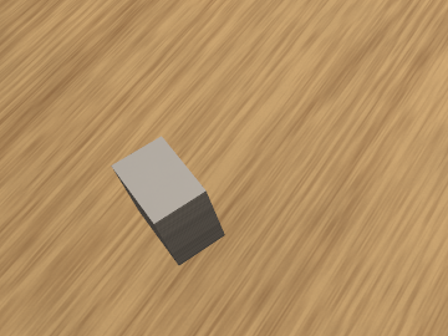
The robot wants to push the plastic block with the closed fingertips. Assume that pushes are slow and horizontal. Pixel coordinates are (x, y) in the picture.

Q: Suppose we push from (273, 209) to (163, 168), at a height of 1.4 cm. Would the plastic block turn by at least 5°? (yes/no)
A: yes
